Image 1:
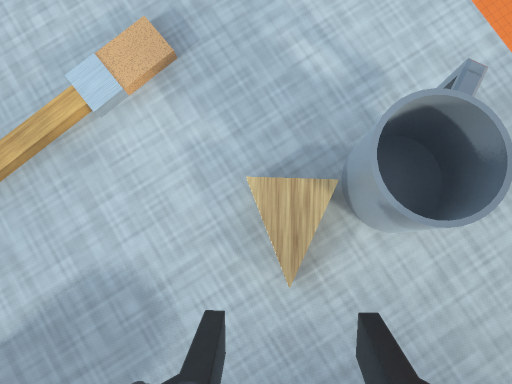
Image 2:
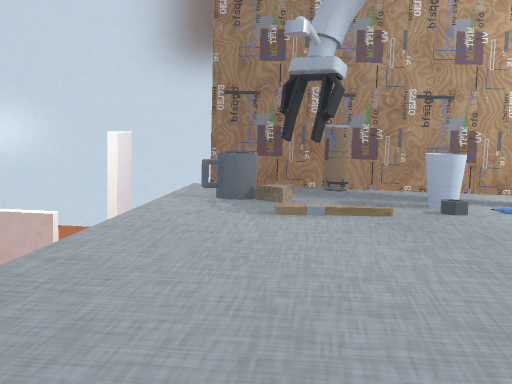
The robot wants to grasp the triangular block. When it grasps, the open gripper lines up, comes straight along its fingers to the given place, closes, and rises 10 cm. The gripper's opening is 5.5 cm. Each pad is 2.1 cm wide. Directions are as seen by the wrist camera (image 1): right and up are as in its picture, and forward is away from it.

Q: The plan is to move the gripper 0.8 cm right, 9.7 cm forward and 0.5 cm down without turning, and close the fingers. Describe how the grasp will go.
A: It's held firmly, and lifts cleanly.

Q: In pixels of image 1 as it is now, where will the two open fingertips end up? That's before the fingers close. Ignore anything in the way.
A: (248, 289) and (332, 290)
